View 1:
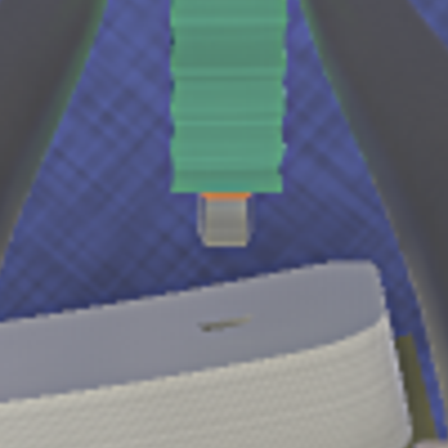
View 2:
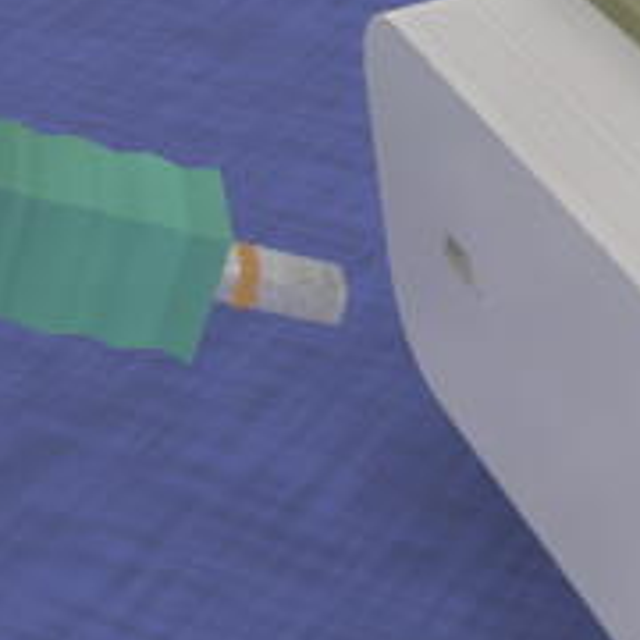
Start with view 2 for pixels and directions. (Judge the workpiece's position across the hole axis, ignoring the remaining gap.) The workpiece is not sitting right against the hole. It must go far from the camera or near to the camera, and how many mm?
Near to the camera, by 2 mm.
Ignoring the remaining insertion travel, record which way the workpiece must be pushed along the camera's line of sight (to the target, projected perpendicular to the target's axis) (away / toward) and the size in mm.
Toward, 2 mm
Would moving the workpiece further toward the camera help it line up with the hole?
Yes
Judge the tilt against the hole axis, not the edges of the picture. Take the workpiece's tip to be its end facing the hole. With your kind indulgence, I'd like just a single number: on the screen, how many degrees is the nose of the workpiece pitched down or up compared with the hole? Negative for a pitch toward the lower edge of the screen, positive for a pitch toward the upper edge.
-29°
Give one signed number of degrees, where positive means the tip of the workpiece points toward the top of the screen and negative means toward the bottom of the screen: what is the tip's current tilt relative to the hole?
-29
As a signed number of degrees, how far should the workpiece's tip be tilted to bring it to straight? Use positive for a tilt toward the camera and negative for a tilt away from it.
+5°
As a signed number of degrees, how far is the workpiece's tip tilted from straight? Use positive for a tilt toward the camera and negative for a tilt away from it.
-5°
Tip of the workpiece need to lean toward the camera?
Yes
